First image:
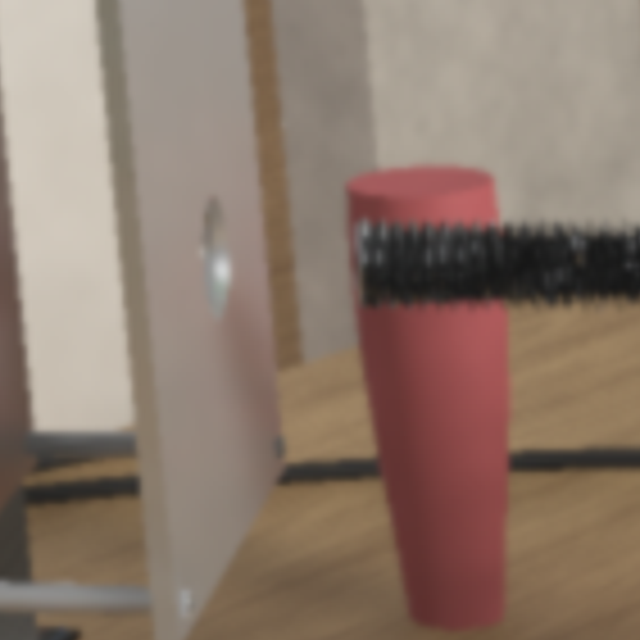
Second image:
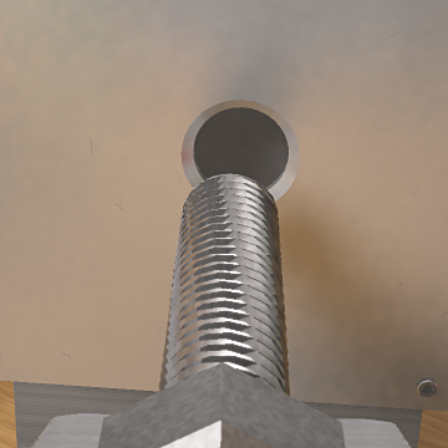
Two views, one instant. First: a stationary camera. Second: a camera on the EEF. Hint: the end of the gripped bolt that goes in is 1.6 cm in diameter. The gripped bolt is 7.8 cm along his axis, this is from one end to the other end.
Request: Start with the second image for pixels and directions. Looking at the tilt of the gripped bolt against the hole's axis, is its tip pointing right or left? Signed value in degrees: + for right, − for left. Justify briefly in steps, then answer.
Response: Tip at (229, 216)
50 mm back along its center line: (224, 389)
If it were straight, that would be at (204, 379)
The difference has a component of 21.5 px right
At about 8.27 px/mm, that's 21.5 / 8.27 = 2.6 mm
Its back end leans asin(2.6 / 50) = 3° that way, so its tip points left
Answer: -3

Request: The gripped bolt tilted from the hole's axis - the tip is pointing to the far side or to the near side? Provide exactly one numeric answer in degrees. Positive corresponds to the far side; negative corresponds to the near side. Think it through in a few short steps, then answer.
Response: If it were straight, the gripped bolt would be seen about 23° from end-on
It's seen about 25° from end-on
Its back end leans 25 - 23 = 2° to the far side, so its tip points to the near side
Answer: -2

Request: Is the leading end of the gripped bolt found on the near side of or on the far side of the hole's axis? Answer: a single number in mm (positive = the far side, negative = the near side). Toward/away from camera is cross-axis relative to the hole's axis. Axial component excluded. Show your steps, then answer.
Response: The second image: tip at (229, 216), hole at (240, 156)
The first image: tip at (360, 264), hole at (215, 257)
Let g be the gap along the axis, d the offset away from the second image's camera, and s the offset to the right in the second image
s ≈ -0.3 mm
In the second image it looks 9.8 mm out along the axis: 0.35 g + 0.94 d = 9.8
In the first image it looks 23.8 mm out along the axis: 0.98 g + 0.03 d + 0.2 s = 23.8
Solving: g = 24.3 mm, d = 1.4 mm
Answer: 1.4
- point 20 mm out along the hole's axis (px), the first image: (334, 256)
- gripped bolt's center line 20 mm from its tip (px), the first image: (483, 264)
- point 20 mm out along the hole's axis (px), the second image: (233, 198)
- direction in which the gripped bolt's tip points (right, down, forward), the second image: [0.04, -0.44, 0.90]
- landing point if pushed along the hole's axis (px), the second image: (237, 164)
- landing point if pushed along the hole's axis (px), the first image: (216, 265)
